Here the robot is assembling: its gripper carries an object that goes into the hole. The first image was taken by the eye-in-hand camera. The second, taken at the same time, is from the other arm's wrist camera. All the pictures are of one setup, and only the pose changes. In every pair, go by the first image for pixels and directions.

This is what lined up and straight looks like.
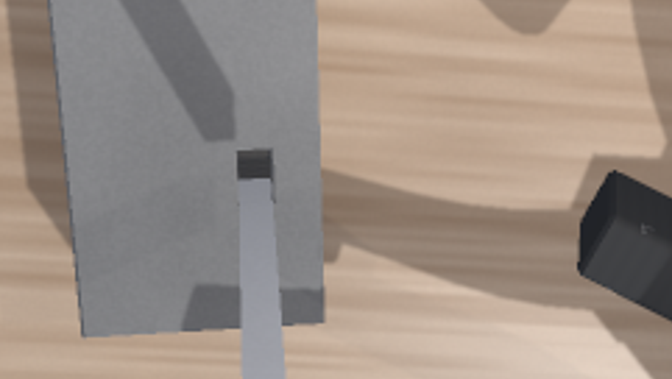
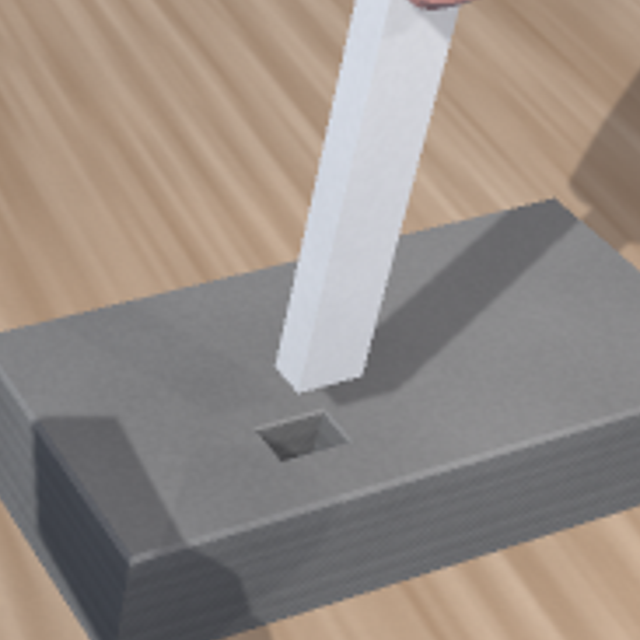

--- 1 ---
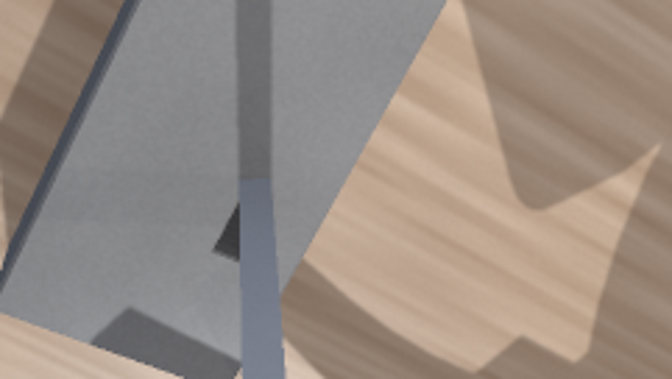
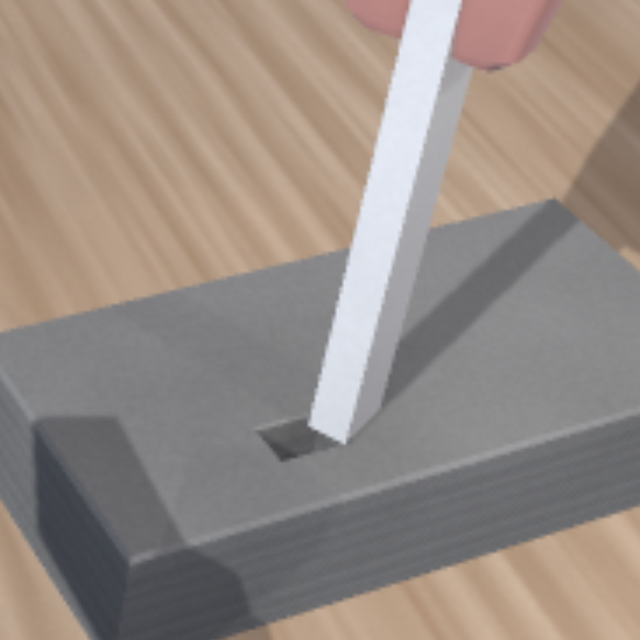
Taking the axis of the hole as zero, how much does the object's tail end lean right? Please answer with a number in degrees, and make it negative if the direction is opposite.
-1

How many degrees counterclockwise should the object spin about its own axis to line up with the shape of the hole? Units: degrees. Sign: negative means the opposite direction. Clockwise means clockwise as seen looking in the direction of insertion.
-28

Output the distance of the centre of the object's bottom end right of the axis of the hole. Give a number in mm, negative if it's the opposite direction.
+2.1

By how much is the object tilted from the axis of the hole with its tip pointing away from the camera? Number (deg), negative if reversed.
+2
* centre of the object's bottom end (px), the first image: (255, 203)
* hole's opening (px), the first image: (242, 233)
